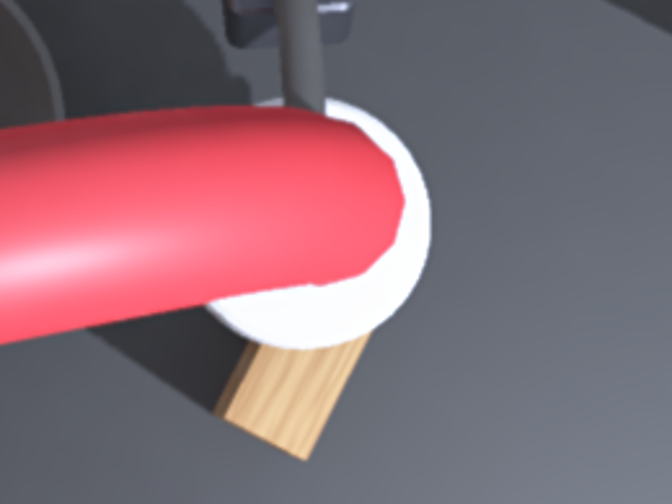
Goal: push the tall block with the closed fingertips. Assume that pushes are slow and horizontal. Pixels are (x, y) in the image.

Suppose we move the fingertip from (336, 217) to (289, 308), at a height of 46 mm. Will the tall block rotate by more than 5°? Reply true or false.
true
